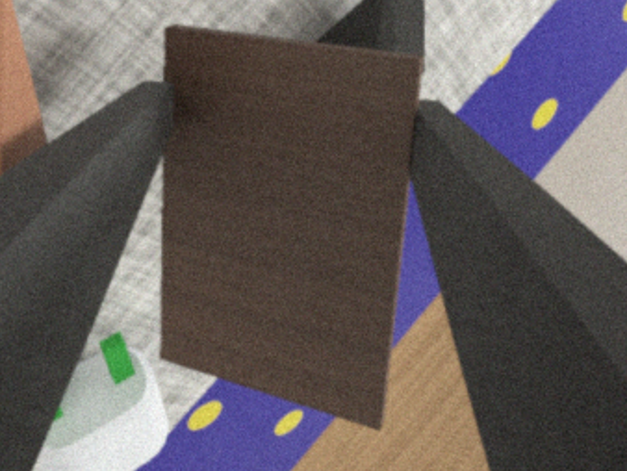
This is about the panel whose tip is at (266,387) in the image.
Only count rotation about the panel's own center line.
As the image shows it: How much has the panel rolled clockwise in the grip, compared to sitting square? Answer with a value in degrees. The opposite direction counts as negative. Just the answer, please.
18
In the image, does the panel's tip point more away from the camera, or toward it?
away
